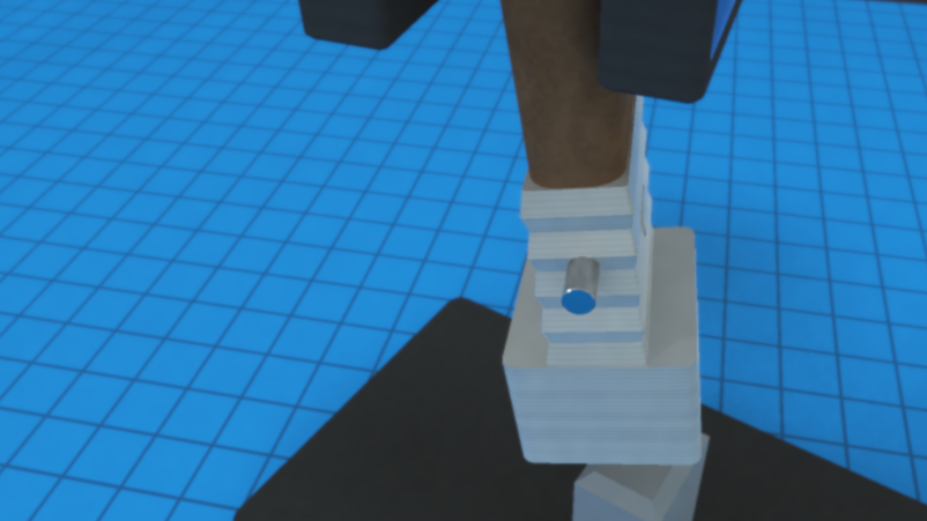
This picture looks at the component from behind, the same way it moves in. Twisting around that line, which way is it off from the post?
Counterclockwise.
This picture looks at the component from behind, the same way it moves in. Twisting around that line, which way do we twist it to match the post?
Clockwise.
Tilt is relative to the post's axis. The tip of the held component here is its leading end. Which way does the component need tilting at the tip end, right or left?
Left
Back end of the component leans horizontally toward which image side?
Left
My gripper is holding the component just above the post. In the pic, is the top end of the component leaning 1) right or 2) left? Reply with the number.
2
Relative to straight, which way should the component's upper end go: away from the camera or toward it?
Its upper end should go toward the camera.
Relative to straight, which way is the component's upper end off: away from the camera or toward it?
Its upper end is off away from the camera.
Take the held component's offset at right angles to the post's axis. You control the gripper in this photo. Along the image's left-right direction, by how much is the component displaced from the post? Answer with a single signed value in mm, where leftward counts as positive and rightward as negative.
+5 mm
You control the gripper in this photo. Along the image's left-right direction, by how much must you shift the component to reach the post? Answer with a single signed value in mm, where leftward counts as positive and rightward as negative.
-5 mm
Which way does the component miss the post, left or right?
left
